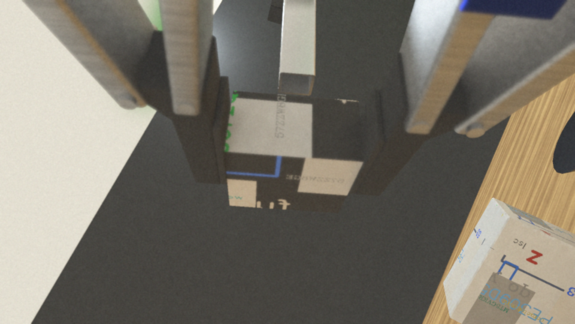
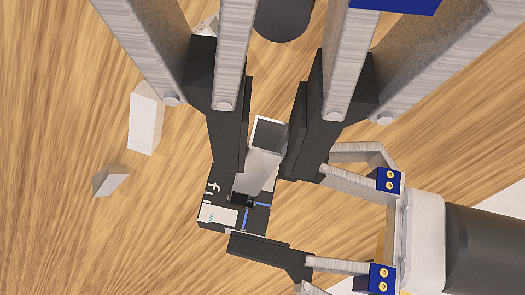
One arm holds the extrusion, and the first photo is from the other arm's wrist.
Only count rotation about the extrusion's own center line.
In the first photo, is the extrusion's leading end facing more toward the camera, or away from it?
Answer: Toward

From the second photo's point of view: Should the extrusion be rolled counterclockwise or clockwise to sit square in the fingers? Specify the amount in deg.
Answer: 8 degrees counterclockwise

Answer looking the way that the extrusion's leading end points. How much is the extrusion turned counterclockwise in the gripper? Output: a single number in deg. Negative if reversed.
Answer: -8

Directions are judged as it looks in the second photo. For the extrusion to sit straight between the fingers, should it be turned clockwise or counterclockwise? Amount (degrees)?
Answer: 8 degrees counterclockwise

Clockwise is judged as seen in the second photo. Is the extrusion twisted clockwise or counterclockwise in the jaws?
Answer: Clockwise
